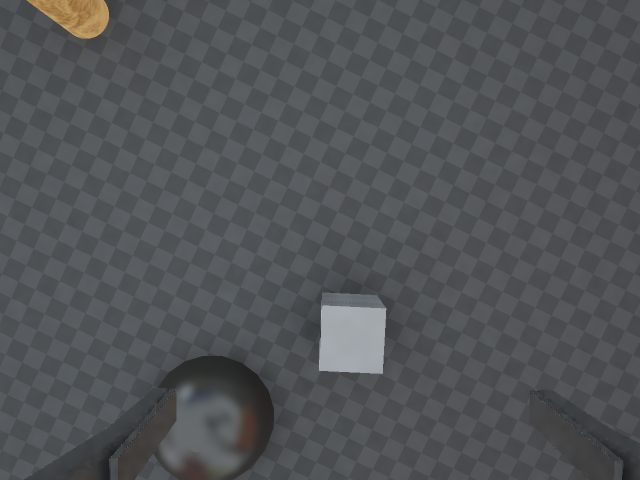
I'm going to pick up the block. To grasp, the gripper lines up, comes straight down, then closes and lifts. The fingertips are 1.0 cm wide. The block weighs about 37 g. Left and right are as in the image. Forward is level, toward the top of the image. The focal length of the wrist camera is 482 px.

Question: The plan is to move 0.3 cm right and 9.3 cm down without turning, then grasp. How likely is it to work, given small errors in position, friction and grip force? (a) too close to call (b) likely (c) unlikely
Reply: a

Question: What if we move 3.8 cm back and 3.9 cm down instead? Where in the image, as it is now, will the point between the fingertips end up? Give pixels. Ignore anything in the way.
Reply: (345, 461)

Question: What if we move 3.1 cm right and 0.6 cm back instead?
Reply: (454, 425)
